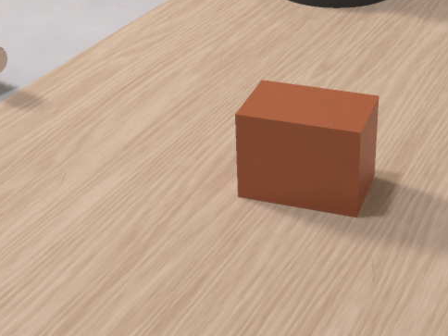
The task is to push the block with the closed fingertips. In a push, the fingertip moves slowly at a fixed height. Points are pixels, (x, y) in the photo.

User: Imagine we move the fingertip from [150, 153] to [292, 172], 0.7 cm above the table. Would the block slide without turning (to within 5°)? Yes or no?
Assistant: Yes
